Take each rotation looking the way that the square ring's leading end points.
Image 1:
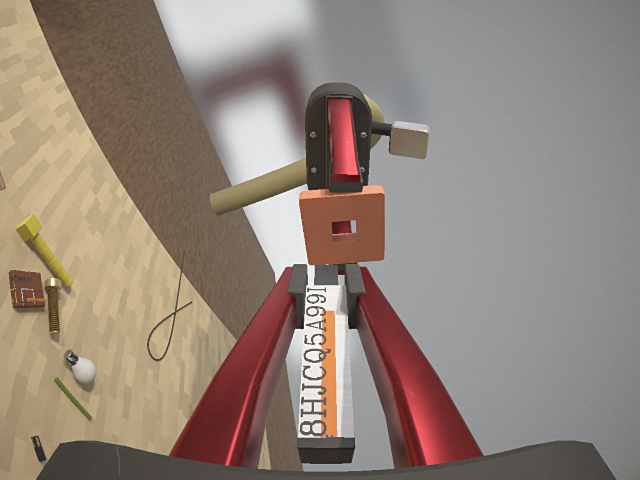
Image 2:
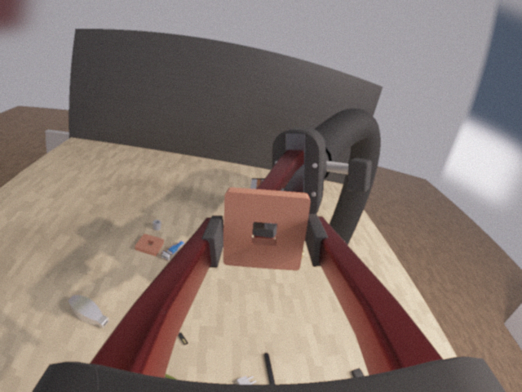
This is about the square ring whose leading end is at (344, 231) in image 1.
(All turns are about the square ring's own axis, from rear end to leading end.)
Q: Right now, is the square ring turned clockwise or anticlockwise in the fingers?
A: clockwise
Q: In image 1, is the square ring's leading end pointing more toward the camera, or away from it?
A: toward
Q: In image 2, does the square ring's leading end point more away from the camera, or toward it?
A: away
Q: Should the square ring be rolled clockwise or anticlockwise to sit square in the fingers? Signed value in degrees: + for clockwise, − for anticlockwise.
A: -5.1
